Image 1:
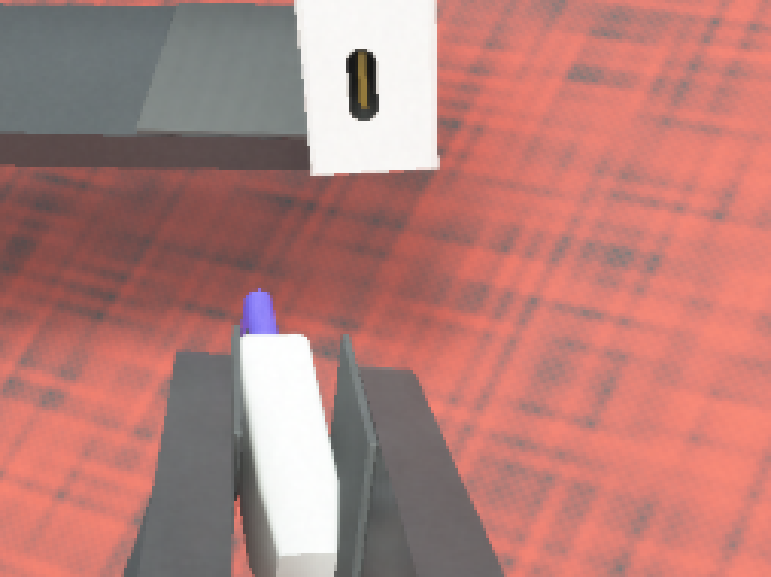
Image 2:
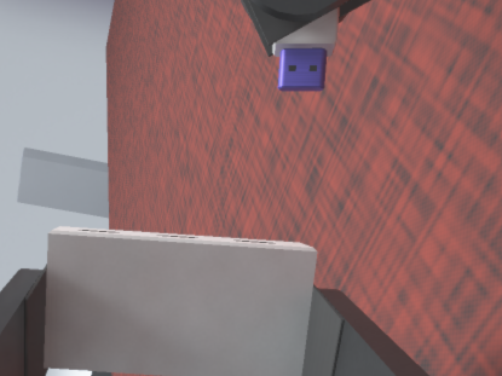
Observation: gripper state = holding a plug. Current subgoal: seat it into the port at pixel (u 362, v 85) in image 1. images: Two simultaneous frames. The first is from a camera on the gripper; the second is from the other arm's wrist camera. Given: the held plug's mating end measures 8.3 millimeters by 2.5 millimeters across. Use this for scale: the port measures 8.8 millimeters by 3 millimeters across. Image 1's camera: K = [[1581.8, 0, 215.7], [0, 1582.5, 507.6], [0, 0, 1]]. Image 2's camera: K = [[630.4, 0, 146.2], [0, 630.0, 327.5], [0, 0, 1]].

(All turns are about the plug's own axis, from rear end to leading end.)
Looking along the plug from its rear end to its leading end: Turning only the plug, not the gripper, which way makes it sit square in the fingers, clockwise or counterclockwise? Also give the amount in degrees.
0 degrees
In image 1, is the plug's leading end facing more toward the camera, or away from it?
away
